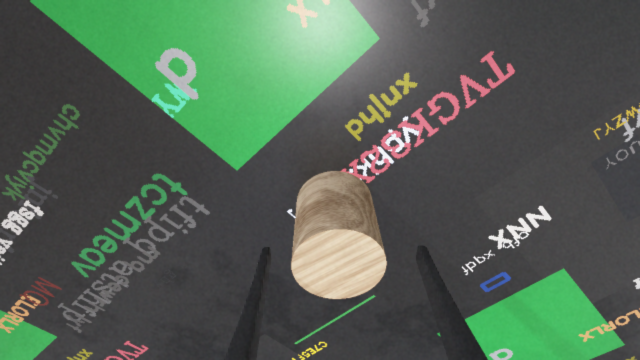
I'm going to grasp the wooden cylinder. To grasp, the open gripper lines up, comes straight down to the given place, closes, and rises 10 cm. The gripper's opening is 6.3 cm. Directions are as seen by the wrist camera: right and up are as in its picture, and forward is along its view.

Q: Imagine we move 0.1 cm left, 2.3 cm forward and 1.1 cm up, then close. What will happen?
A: It's held firmly, and lifts cleanly.

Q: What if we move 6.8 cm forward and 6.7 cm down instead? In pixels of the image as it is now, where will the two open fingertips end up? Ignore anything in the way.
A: (286, 337) and (386, 336)

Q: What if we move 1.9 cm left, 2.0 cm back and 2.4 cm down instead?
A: (212, 329) and (381, 328)

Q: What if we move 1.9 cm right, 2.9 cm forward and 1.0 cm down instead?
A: (315, 261) and (437, 260)
